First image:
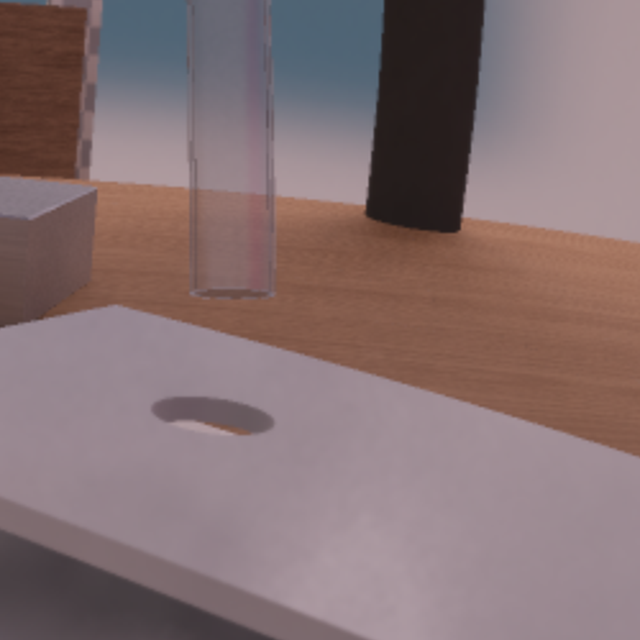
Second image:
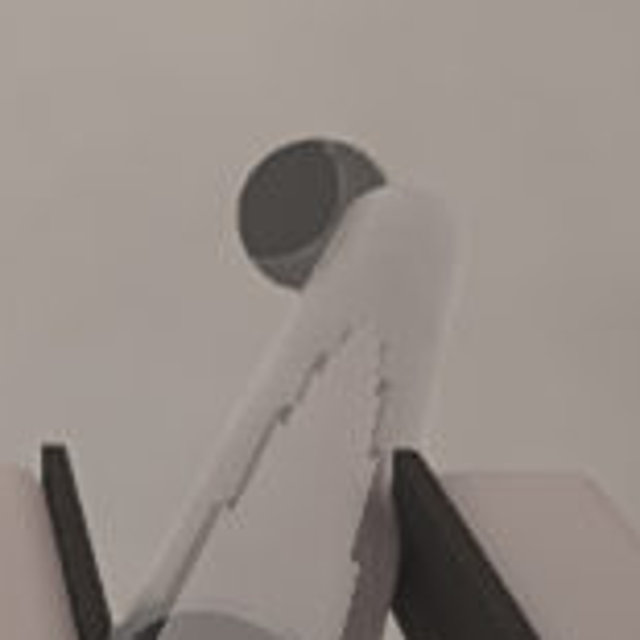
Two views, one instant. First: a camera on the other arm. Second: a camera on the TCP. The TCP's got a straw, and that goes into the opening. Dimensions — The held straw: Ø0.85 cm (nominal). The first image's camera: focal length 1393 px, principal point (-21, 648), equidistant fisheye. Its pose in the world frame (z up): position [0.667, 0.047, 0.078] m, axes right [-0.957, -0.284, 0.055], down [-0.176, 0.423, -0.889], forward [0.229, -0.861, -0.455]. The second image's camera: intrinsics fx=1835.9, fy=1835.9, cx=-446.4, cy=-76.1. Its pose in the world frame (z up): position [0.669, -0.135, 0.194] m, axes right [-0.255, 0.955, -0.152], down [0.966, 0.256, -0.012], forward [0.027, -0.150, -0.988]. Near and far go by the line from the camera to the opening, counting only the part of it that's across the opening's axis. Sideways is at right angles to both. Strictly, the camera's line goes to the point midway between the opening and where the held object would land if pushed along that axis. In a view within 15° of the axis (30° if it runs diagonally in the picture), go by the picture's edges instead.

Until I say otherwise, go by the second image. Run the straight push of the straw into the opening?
Not yet. Tilt the straw's back end 12 degrees up in the image and 16 degrees away from the camera, pivoting on its tip. Shift the straw 2.0 mm towards the camera. Then slide it straight in.
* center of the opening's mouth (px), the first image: (212, 415)
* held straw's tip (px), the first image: (232, 294)
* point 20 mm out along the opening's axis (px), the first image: (234, 224)
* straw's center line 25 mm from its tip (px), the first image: (229, 53)
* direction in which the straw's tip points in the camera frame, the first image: [-0.01, 0.99, 0.12]
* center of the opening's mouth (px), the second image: (319, 218)
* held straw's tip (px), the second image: (401, 243)
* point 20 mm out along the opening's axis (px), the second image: (393, 259)
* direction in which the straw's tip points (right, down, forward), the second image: [0.48, -0.04, 0.88]
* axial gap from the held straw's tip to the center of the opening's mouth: 13.4 mm
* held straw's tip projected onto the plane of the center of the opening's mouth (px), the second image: (351, 216)
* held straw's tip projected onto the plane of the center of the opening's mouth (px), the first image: (217, 422)
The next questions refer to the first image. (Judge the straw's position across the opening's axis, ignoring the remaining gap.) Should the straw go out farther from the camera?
Yes
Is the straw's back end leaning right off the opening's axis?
no
